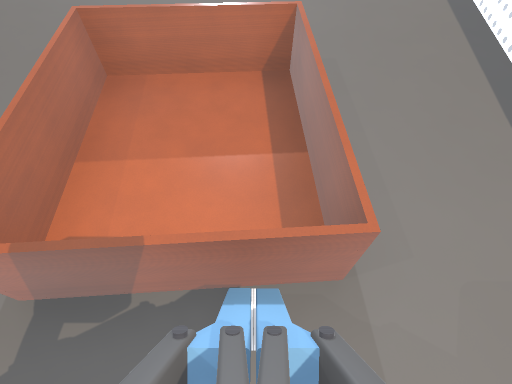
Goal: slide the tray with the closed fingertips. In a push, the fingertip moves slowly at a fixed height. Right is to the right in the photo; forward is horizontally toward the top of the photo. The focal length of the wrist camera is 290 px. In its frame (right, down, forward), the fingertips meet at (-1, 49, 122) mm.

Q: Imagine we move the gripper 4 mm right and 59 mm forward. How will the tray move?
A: It slides, and turns counterclockwise by about 10° (seen from above).

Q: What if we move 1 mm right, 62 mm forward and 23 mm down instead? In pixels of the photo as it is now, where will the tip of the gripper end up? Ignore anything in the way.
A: (255, 210)

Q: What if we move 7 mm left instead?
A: (235, 308)
